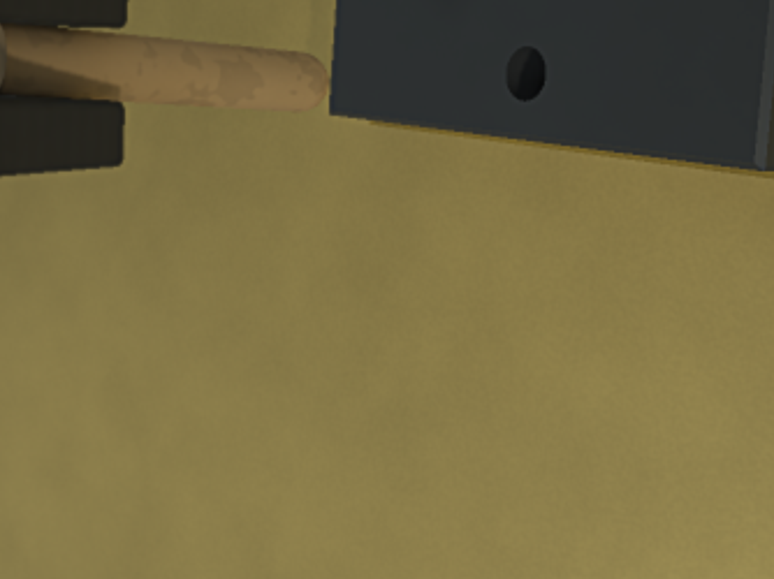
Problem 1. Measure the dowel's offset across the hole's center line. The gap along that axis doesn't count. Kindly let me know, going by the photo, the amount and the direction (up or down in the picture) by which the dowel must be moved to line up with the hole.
Up, 3 mm

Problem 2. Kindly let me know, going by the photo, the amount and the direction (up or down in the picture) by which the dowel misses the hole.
Down, 3 mm

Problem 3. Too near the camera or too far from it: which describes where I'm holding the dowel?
Too far from it.

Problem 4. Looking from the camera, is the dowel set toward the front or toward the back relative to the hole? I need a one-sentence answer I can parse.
It is set toward the back.

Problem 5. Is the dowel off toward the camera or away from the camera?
away from the camera

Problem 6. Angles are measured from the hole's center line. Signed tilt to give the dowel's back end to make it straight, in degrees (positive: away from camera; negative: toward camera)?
+3°
